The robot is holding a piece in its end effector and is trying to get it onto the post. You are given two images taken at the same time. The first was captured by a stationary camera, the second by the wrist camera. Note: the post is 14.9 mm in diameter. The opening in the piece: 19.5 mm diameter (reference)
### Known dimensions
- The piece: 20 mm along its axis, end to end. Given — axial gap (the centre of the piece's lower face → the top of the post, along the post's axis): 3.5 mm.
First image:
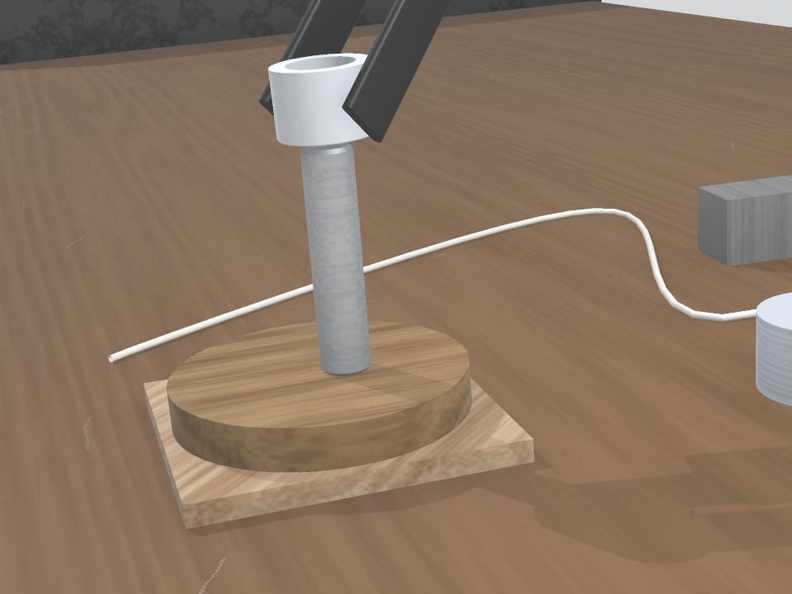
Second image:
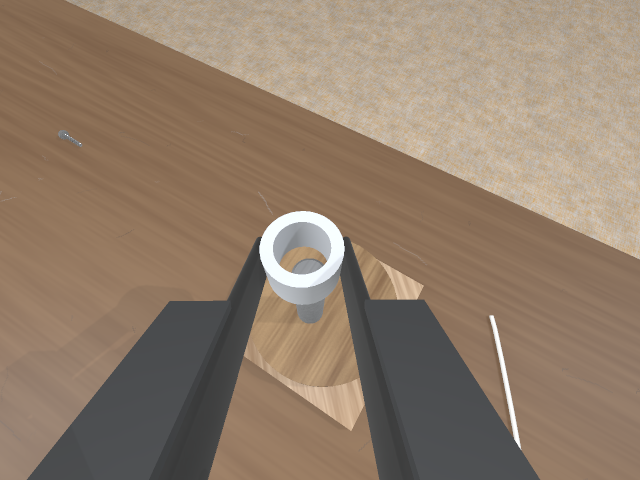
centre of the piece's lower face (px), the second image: (303,269)
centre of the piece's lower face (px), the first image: (328,134)
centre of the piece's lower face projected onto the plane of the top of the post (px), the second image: (303,272)
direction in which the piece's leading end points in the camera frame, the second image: [-0.02, 0.45, 0.89]
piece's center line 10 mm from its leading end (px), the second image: (303,258)
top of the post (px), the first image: (326,145)
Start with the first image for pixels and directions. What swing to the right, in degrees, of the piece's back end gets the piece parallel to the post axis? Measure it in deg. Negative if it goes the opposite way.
1
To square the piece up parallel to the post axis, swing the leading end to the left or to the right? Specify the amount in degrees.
1° left
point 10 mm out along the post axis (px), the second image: (309,265)
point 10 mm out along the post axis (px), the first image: (323,109)
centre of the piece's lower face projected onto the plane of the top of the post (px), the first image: (329,146)
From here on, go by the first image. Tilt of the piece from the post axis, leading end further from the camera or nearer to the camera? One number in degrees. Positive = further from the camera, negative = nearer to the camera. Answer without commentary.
2
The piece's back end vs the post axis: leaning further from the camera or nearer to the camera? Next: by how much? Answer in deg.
2° nearer
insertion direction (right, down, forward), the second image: [-0.02, 0.42, 0.91]
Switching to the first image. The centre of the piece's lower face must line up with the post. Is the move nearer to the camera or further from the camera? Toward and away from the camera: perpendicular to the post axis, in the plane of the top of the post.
further
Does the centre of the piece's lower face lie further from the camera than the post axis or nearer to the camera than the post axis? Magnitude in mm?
2.3 mm nearer
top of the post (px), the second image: (309,274)
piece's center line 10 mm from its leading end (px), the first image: (324,98)
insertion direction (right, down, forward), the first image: [0.07, 0.95, 0.30]
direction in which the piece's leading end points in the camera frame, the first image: [0.10, 0.94, 0.33]
